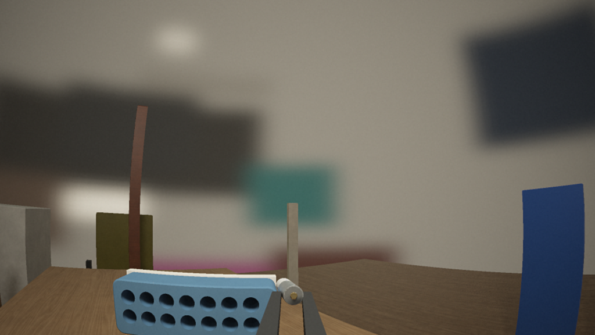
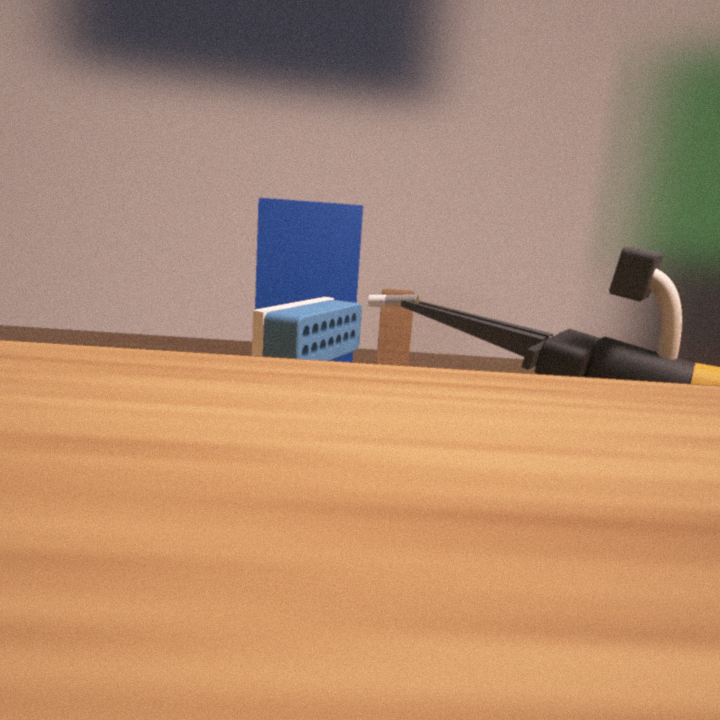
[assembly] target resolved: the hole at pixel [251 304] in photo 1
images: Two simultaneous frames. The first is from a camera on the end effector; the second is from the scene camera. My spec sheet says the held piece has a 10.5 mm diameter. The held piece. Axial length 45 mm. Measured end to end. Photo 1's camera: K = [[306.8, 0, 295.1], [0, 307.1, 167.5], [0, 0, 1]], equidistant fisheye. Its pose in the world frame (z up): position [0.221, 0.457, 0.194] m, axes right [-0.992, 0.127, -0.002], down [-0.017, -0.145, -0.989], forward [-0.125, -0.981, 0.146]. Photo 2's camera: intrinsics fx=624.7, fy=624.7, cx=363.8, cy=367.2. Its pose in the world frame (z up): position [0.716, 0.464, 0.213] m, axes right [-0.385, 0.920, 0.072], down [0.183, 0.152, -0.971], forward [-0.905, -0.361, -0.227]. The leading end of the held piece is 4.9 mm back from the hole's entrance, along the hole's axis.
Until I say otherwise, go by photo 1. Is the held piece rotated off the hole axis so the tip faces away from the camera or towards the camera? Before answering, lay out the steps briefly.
Tip at (283, 285)
30 mm back along its center line: (289, 292)
If it were straight, that would be at (288, 298)
The difference has a component of 5.9 px towards the camera
At about 1.69 px/mm, that's 5.9 / 1.69 = 3.5 mm
Its back end leans asin(3.5 / 30) = 7° that way, so its tip points away from the camera
Answer: Away
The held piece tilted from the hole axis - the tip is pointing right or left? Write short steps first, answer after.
Tip at (283, 285)
30 mm back along its center line: (289, 292)
If it were straight, that would be at (288, 298)
The difference has a component of 2.2 px right
At about 1.8 px/mm, that's 2.2 / 1.8 = 1.2 mm
Its back end leans asin(1.2 / 30) = 2° that way, so its tip points left
Answer: Left
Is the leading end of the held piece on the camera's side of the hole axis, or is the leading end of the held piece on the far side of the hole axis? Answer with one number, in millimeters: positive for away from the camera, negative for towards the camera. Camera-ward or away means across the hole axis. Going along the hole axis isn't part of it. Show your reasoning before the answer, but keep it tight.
Photo 1: tip at (283, 285), hole at (251, 304)
Photo 2: tip at (369, 301), hole at (353, 319)
Let g be the gap along the axis, d the offset away from photo 1's camera, and s the offset to the right in photo 1
s ≈ 23.0 mm
In photo 1 it looks -13.6 mm out along the axis: 0.29 g + 0.94 d - 0.18 s = -13.6
In photo 2 it looks 11.8 mm out along the axis: 0.92 g + 0.11 d + 0.37 s = 11.8
Solving: g = 5.0 mm, d = -11.6 mm
Answer: -11.6
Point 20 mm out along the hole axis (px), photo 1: (250, 314)
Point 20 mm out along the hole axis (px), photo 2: (375, 322)
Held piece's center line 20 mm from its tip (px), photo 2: (391, 300)
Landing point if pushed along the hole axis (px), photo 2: (364, 300)
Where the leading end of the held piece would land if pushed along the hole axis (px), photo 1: (283, 284)
